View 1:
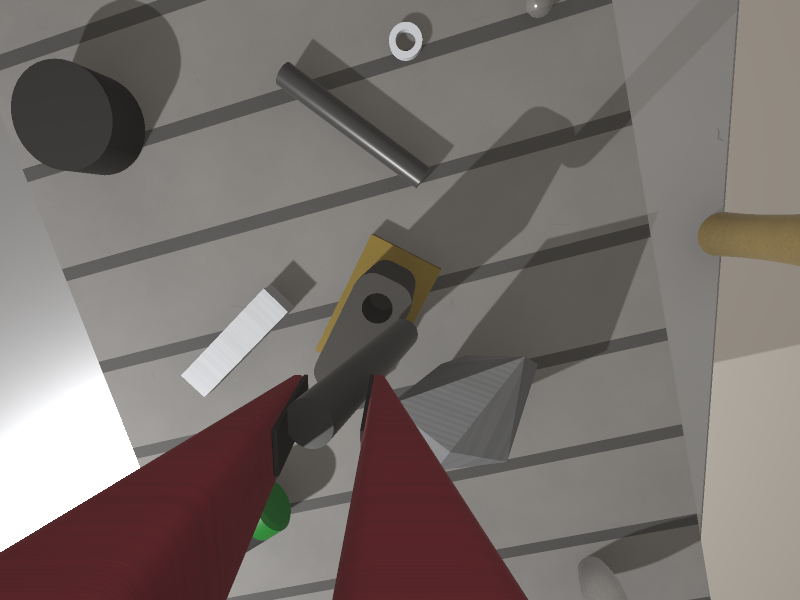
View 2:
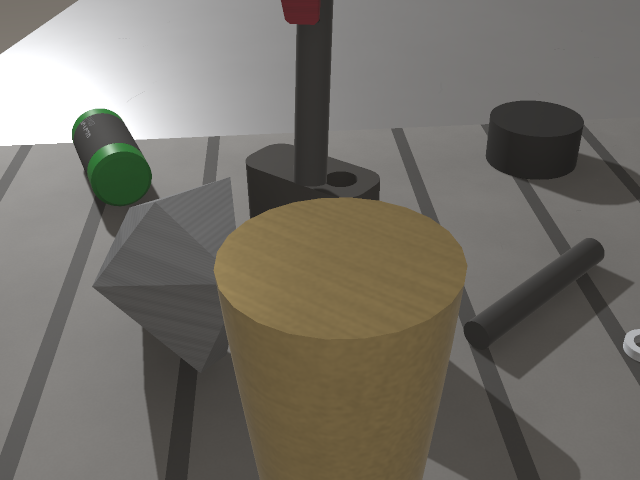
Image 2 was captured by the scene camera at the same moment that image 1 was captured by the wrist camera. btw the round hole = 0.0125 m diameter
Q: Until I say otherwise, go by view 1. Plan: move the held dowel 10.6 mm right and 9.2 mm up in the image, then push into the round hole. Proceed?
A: No. That move goes the wrong way. Swing the held dowel's rear end 11 degrees right, pivoting on its tip. Move the held dowel 10.6 mm left and 9.2 mm up in the image. Then guide it straight in.

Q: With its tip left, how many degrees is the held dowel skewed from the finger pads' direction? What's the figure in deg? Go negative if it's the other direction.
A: -15
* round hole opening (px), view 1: [377, 308]
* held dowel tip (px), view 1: [403, 333]
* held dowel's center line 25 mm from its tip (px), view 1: [384, 351]
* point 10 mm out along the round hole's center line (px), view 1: [374, 313]
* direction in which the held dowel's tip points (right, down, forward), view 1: [0.26, -0.17, 0.95]
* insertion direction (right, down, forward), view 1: [0.07, -0.19, 0.98]
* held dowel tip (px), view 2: [310, 181]
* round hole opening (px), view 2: [340, 179]
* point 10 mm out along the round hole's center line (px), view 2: [340, 154]
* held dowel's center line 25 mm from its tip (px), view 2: [312, 111]
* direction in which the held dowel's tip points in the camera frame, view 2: [-0.03, 0.93, 0.36]
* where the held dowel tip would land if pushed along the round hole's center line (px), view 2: [310, 190]
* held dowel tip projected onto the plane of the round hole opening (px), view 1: [403, 331]

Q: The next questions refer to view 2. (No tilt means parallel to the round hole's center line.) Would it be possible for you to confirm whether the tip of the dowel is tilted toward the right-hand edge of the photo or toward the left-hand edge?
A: It is tilted toward the left-hand edge.

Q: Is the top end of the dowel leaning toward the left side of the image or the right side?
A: Right side

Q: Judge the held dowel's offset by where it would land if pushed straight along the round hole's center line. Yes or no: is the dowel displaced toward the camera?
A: Yes
